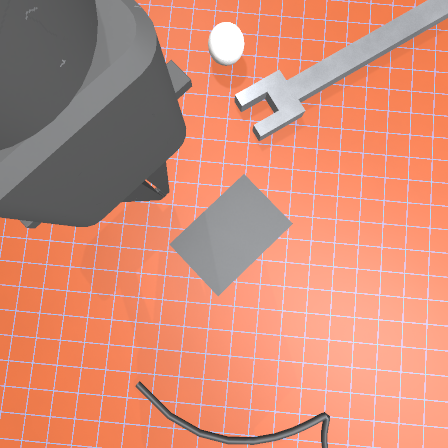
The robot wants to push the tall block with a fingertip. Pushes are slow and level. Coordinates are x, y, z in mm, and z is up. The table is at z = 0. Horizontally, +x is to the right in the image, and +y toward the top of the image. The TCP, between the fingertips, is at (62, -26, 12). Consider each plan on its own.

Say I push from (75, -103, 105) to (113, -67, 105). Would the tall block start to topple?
Yes

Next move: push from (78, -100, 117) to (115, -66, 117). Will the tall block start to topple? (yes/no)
yes
